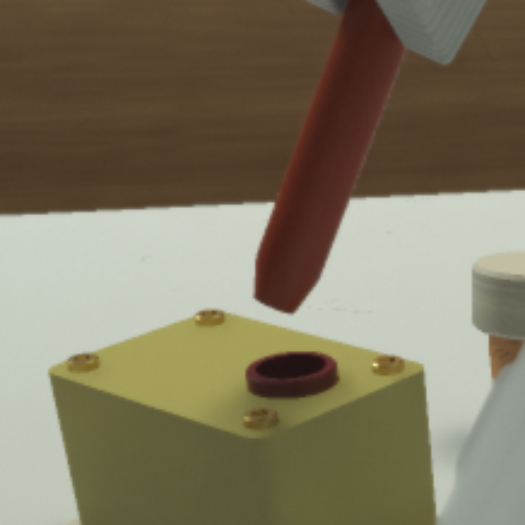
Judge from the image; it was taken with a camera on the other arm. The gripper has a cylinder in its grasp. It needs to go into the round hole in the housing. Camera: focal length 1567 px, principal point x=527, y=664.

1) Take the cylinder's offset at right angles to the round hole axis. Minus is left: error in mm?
-2 mm

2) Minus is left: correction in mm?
2 mm

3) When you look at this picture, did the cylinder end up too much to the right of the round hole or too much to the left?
left

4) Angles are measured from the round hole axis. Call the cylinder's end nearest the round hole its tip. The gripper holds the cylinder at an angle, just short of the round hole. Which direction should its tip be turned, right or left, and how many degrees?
Right, 27 degrees

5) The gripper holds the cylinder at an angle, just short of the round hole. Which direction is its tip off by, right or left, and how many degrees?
Left, 27 degrees

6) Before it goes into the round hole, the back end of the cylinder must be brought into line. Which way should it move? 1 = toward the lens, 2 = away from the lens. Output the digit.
1

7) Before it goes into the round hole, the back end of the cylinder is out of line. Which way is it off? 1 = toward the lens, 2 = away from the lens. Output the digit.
2

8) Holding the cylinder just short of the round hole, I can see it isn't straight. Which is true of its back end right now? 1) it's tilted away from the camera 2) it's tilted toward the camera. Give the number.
1
